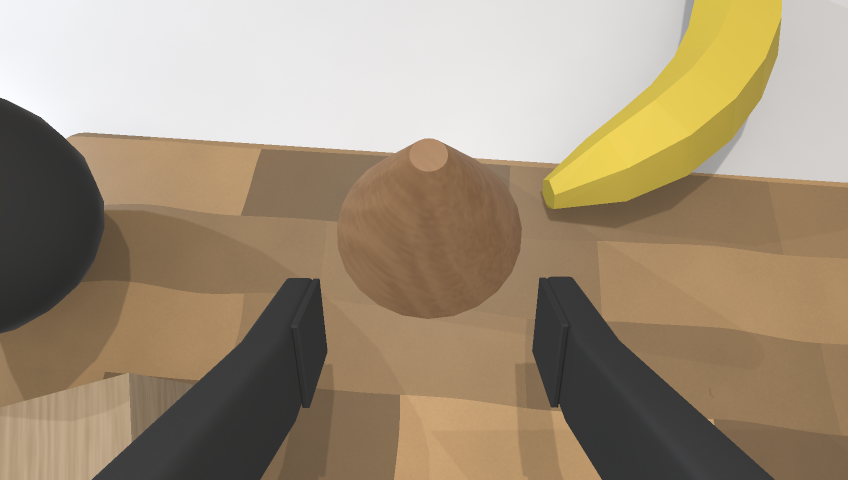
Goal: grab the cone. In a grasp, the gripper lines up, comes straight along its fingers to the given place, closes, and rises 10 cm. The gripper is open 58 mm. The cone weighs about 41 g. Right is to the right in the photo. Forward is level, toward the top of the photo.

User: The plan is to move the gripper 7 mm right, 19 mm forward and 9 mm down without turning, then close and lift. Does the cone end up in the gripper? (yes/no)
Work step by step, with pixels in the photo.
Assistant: Open fingertips: (356, 263) and (545, 262)
Their height above the table: 20 mm
Way in: clear.
The fingers overlap it by 4 mm from their tips.
They only catch its edge, so the first finger pushes it aside.
Answer: no
